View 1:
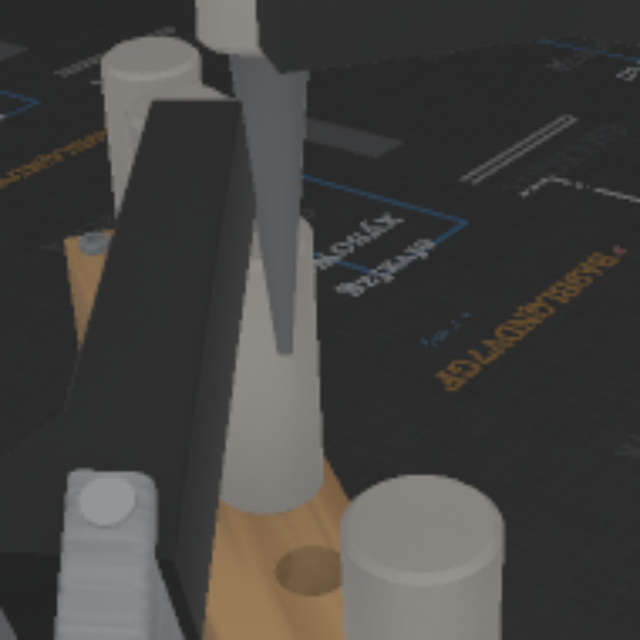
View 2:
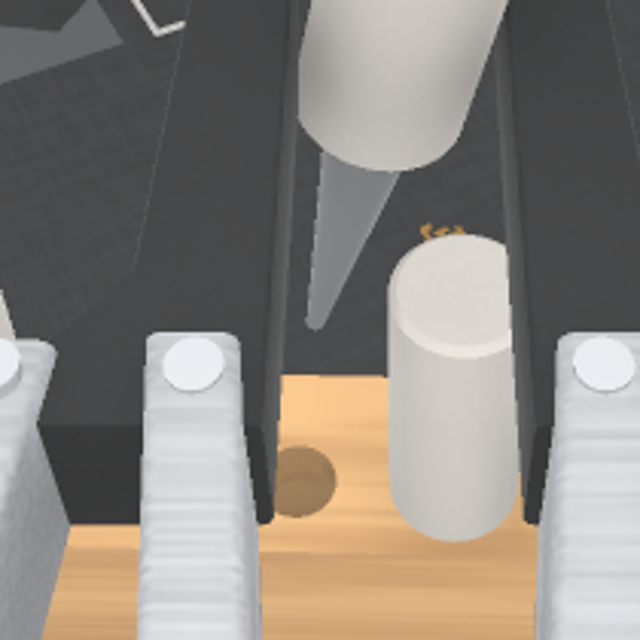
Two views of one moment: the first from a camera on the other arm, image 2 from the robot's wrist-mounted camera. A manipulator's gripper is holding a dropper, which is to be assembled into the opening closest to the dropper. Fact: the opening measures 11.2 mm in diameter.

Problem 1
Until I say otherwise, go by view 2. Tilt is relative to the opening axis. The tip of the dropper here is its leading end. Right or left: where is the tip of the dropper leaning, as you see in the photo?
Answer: left
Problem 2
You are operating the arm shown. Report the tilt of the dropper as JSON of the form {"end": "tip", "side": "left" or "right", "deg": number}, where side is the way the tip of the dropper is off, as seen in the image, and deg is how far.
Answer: {"end": "tip", "side": "left", "deg": 10.4}
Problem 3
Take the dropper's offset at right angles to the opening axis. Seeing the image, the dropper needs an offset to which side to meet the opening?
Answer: The left
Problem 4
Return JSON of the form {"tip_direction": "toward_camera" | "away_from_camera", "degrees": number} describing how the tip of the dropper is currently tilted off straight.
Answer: {"tip_direction": "away_from_camera", "degrees": 4.5}
